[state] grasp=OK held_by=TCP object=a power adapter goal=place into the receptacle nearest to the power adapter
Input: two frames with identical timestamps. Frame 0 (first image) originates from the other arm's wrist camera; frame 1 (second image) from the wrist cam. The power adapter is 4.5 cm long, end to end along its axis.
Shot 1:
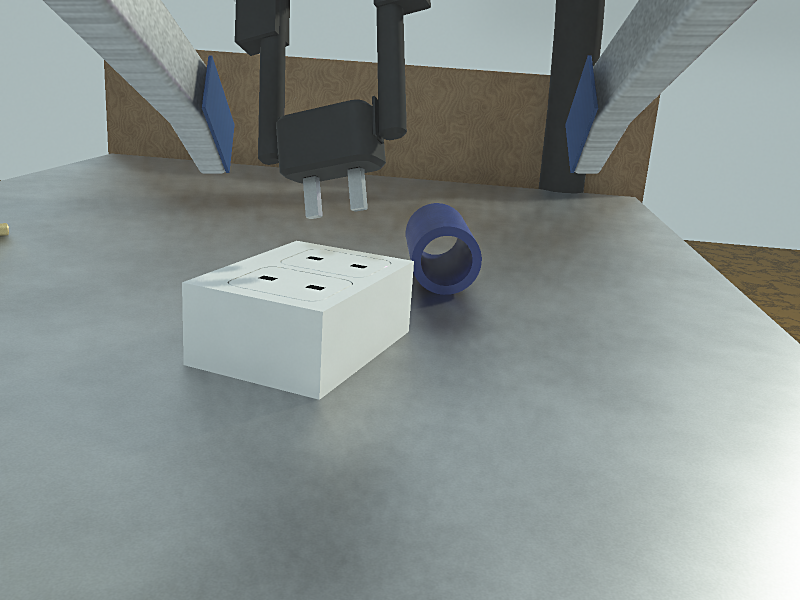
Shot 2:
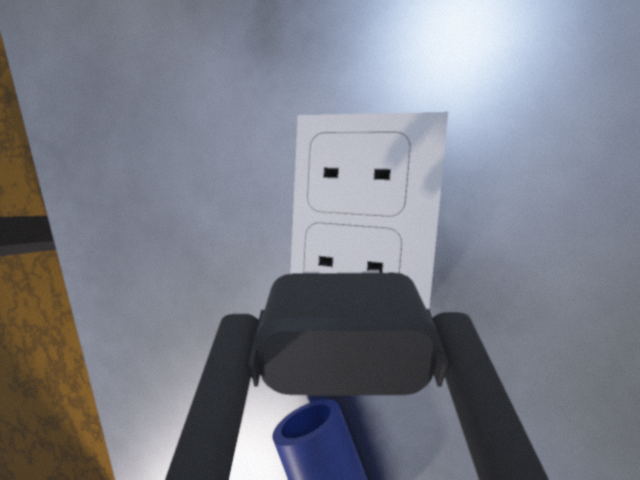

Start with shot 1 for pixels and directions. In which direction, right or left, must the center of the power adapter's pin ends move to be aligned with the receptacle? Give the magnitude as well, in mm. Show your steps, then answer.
Tip at (336, 214), receptacle at (336, 262)
Gap along the axis ≈ 21.6 mm
Pushed straight in, it lands at (334, 261)
Its miss has a component of 2.1 px left
Scale that way ≈ 2.25 px/mm
Offset = 2.1 / 2.25 = 0.9 mm
So: right, 0.9 mm

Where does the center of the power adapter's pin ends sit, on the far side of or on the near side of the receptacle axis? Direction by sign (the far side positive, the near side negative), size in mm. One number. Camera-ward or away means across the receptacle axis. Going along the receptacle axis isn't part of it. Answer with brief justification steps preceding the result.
Shot 1: tip at (336, 214), receptacle at (336, 262)
Shot 2: tip at (340, 275), receptacle at (349, 264)
Let g be the gap along the axis, d the offset away from shot 1's camera, and s the offset to the right in shot 1
s ≈ -0.9 mm
In shot 1 it looks 21.1 mm out along the axis: 0.97 g + 0.26 d = 21.1
In shot 2 it looks 1.1 mm across the axis (down is positive): 0.96 d - 0.27 s = 1.1
Solving: g = 21.5 mm, d = 0.9 mm
So: +0.9

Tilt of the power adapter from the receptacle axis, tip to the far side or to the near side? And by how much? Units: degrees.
near side, 23 degrees

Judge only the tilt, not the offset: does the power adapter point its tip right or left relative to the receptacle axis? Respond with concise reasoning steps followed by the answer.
Tip at (336, 214)
30 mm back along its center line: (330, 147)
If it were straight, that would be at (339, 144)
The difference has a component of 8.6 px left
At about 2.31 px/mm, that's 8.6 / 2.31 = 3.7 mm
Its tail end leans asin(3.7 / 30) = 7° that way, so its tip points right
So: right
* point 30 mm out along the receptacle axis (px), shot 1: (339, 195)
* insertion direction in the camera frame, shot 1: [-0.07, 0.95, 0.30]
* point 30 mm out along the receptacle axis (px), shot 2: (331, 278)
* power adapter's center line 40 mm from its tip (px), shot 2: (346, 350)
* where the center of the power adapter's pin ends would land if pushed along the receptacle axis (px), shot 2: (352, 265)

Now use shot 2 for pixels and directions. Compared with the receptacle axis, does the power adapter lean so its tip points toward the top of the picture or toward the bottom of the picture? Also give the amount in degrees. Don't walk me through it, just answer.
up, 18 degrees

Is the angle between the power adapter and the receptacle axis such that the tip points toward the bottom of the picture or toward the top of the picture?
up

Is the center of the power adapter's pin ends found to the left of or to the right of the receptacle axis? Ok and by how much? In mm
right, 1.2 mm
